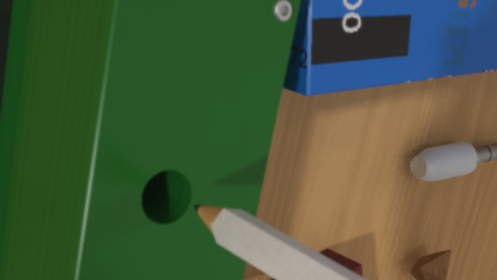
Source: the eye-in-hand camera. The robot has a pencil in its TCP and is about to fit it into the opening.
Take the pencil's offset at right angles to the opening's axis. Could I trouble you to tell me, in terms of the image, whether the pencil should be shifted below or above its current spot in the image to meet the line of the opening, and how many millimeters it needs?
Below, 1.0 mm
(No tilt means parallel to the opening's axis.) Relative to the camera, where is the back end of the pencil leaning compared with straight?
Toward the camera
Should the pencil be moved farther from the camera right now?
No
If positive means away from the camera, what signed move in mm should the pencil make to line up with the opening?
-0.6 mm
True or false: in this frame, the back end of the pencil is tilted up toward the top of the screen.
False
